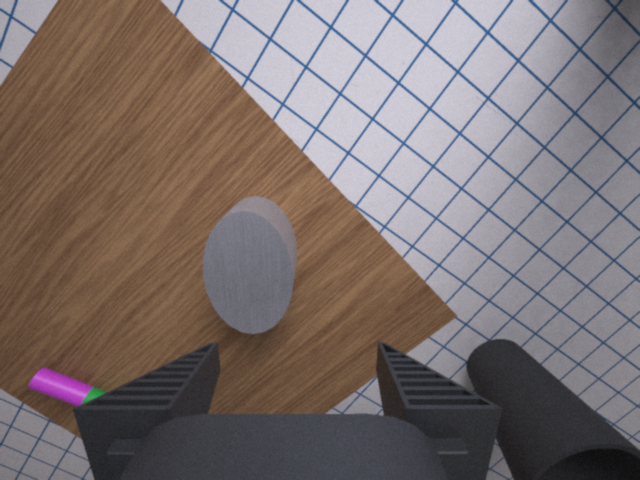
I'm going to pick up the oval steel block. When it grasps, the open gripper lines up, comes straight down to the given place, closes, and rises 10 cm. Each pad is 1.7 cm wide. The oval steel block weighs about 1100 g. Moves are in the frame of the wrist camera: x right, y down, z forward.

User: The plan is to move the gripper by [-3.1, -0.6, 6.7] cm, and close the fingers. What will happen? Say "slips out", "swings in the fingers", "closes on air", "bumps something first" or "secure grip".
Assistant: slips out

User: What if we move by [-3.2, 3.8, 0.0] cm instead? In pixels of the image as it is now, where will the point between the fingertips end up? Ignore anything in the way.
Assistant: [234, 431]

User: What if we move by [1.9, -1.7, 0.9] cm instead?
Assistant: [334, 318]

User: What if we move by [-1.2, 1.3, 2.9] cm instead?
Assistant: [281, 361]
